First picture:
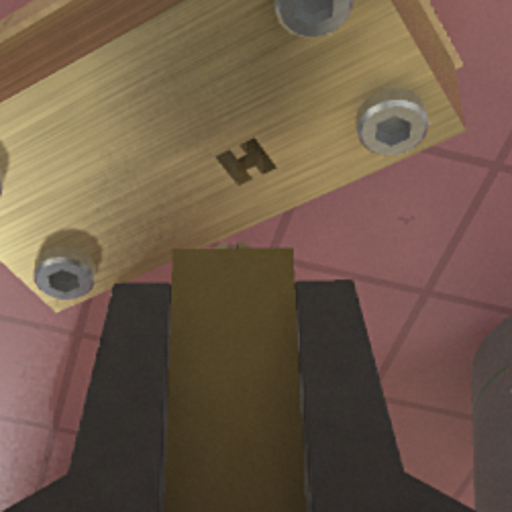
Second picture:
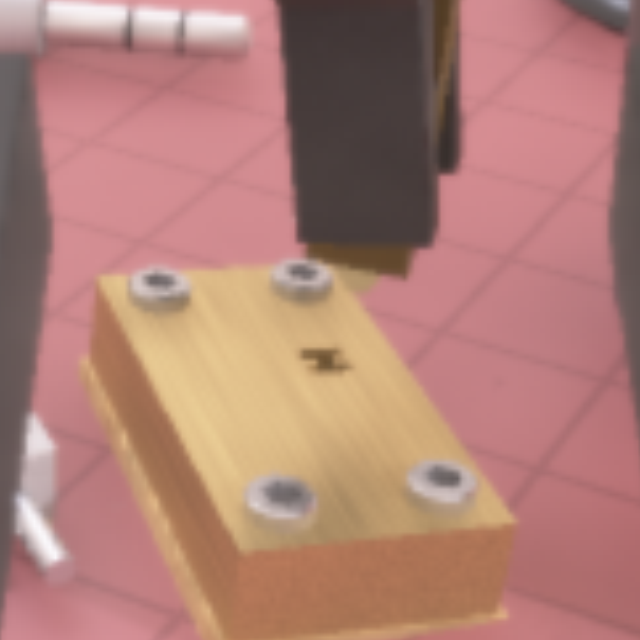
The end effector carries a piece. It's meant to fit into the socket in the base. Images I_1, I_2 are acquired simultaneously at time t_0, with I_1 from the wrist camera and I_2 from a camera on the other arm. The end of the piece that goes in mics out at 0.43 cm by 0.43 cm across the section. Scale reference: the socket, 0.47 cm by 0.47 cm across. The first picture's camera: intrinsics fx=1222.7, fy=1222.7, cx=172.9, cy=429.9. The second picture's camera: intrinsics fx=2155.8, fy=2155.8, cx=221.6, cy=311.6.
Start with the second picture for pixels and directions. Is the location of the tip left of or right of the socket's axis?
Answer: right
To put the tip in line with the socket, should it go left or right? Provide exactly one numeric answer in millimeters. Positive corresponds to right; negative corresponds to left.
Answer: -2.3
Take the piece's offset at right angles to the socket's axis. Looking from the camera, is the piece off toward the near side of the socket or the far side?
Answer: Near side
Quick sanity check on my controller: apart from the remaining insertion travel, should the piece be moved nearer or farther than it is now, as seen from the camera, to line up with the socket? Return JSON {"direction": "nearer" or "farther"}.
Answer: {"direction": "farther"}
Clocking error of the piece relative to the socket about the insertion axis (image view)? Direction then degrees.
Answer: CW 30.6 deg
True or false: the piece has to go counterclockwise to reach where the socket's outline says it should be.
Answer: True.
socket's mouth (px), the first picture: (246, 162)
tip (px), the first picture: (232, 249)
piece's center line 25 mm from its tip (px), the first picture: (234, 456)
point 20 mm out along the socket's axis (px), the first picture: (248, 309)
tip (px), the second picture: (358, 287)
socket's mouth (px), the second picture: (325, 360)
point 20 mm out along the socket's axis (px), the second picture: (350, 187)
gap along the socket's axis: 9.9 mm
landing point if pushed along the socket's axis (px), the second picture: (345, 372)
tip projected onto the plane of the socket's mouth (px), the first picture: (232, 180)
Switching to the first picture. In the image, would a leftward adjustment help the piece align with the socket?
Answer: No
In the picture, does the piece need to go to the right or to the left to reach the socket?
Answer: It needs to go to the right.
